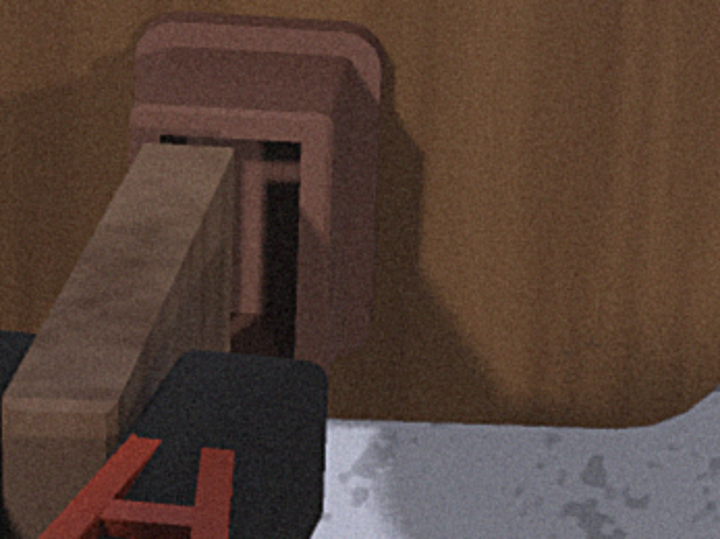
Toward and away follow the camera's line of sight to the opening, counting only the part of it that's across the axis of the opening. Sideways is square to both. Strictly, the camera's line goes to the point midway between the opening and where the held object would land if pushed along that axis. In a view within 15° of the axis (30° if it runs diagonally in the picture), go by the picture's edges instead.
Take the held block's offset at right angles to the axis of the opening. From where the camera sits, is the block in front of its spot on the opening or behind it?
in front

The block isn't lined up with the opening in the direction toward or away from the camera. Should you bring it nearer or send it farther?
Farther

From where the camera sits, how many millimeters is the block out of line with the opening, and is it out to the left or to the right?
3.0 mm, to the left

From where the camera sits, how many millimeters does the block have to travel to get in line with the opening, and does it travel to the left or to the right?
3.0 mm, to the right
